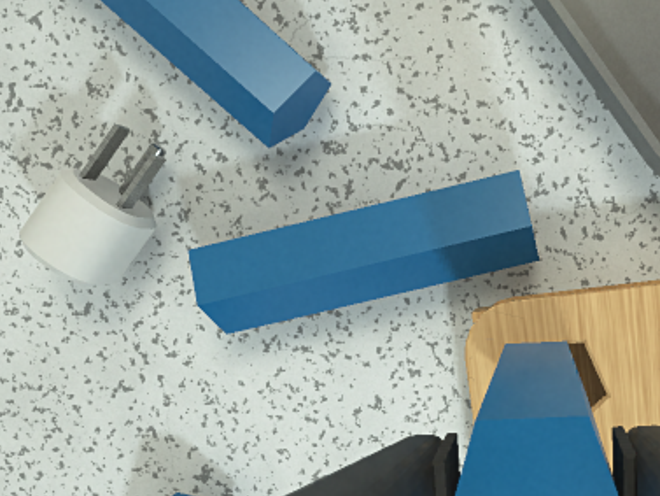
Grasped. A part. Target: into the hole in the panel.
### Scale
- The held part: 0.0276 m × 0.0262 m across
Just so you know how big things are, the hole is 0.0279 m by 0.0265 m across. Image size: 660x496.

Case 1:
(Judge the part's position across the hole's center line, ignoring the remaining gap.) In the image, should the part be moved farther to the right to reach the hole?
Yes
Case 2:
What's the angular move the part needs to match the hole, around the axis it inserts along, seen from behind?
4 degrees counterclockwise
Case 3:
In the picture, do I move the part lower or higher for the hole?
Move it lower in the picture.
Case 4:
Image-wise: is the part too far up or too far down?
Too far up
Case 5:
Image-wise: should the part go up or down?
Down
